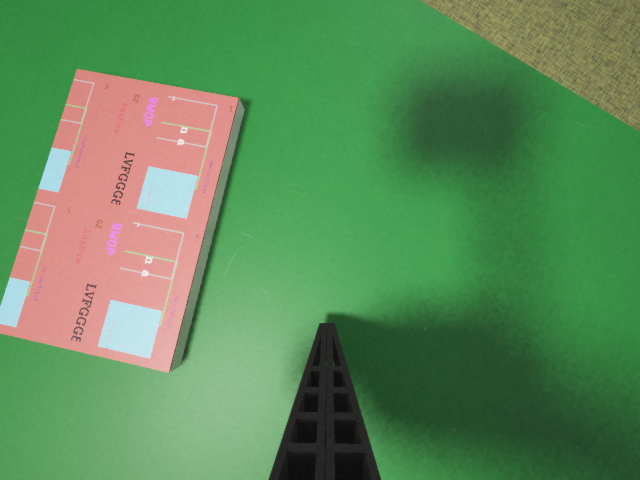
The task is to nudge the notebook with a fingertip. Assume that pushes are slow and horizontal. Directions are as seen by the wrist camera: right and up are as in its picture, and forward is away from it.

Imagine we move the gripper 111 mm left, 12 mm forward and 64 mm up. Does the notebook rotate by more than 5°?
No.

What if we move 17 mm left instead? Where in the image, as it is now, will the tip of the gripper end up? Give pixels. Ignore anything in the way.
(290, 331)

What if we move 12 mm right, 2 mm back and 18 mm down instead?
(354, 374)
